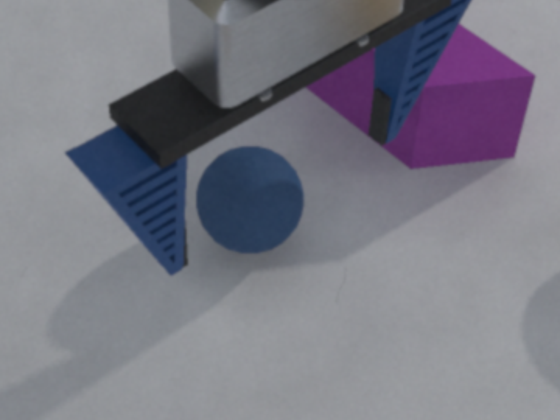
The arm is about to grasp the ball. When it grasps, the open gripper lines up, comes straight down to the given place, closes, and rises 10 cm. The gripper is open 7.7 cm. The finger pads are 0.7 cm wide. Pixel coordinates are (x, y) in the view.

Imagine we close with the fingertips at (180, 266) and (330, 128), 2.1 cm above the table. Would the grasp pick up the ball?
Yes.
